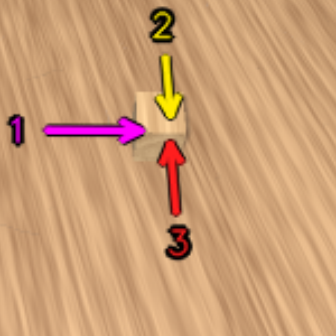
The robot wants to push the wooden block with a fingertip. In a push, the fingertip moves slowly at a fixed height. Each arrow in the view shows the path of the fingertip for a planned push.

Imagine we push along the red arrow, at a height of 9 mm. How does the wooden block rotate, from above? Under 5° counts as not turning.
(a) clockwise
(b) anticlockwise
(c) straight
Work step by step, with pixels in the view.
The push goes from (176, 212) to (170, 144).
In the view, it goes mostly up.
The center of mass is at (157, 126).
The push's line passes right of the center of mass.
Pushing up, right of the center of mass, turns it counterclockwise.
Answer: b
